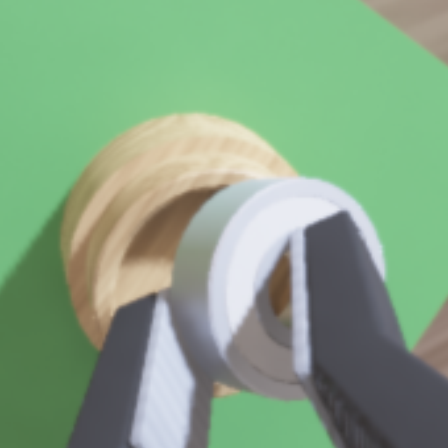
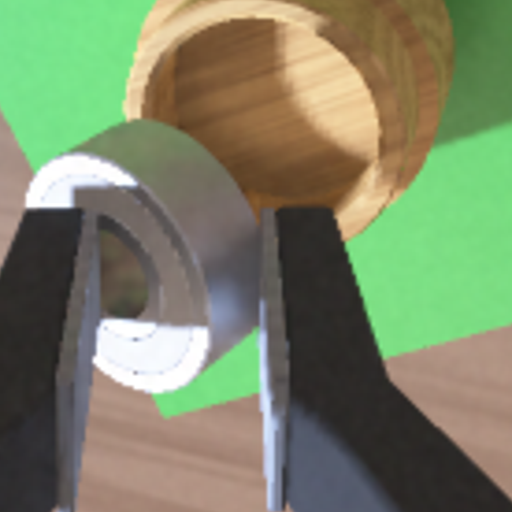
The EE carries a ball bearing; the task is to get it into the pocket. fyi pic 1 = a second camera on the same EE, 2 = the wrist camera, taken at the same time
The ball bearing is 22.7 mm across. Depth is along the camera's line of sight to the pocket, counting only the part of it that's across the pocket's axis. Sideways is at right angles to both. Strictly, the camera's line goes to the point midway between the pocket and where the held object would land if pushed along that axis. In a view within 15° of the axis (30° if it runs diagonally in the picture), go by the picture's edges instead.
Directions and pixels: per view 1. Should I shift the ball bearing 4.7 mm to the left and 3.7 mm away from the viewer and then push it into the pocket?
No. Swing the ball bearing's rear end 24° to the left, pivoting on its leading end. Then make that move, and push it straight in.
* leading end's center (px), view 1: [261, 283]
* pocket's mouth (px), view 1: [214, 286]
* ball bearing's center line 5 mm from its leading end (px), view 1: [287, 286]
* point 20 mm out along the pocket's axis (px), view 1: [252, 352]
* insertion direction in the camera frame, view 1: [-0.32, -0.12, 0.94]
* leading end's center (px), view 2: [172, 234]
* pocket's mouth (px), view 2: [261, 130]
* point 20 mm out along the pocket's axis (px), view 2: [202, 233]
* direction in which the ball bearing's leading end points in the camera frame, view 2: [0.60, -0.27, 0.75]
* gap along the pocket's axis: 14.8 mm
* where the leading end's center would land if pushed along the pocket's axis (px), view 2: [218, 159]
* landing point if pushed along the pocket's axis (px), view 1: [233, 240]
